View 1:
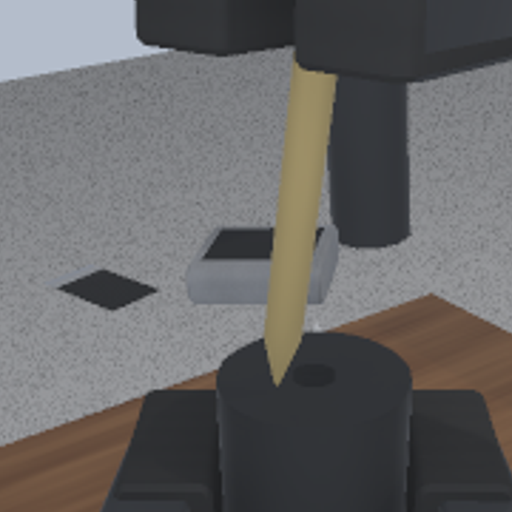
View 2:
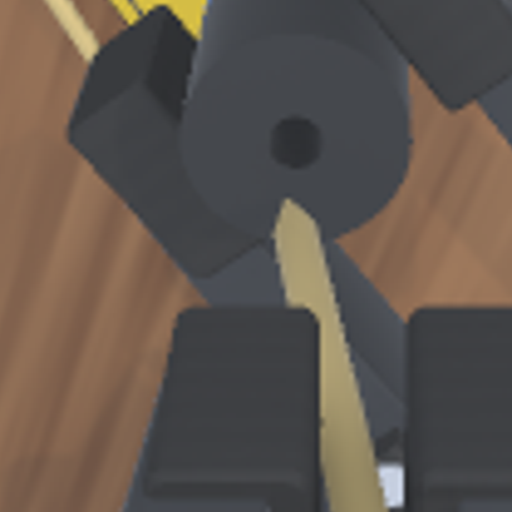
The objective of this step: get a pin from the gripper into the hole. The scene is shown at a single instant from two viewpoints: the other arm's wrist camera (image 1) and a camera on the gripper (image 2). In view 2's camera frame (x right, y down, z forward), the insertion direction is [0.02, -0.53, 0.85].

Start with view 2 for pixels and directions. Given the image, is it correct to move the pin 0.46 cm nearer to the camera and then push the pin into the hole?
Not yet. Swing the pin's tail end 9° to the left, pivoting on its tip. Then make that move, and push it straight in.
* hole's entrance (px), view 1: x=313, y=375
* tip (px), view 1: x=277, y=383
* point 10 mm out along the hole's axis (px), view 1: x=313, y=276
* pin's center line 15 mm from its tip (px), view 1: x=295, y=232
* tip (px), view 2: x=288, y=201
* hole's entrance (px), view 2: x=295, y=142
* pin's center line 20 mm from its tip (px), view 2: x=321, y=345
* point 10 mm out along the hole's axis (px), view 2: x=291, y=207
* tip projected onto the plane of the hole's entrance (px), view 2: x=288, y=194
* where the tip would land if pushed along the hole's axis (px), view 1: x=277, y=393
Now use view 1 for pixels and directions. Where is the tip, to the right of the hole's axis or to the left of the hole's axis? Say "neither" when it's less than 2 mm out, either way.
left
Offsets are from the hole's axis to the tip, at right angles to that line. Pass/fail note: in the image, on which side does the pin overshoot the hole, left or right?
Left
